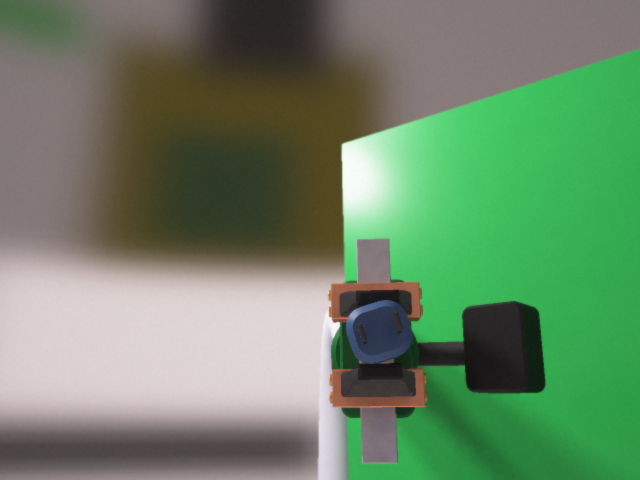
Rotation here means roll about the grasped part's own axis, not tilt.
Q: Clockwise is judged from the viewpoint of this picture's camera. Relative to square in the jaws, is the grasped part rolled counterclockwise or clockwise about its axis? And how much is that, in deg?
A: 16° counterclockwise
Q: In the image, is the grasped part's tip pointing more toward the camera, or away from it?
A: Toward
